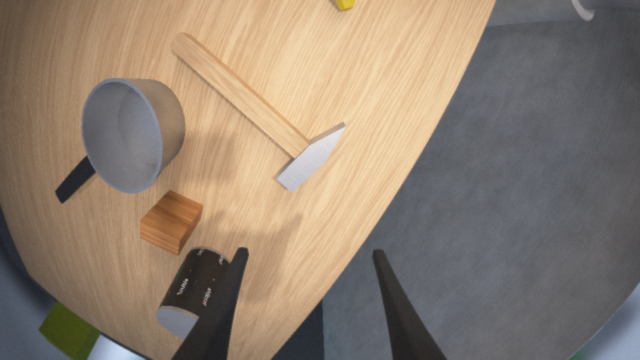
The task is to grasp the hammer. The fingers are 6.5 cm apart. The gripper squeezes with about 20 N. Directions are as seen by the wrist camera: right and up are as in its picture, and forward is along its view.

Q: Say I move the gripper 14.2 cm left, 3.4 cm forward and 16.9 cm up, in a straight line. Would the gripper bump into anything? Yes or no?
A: No
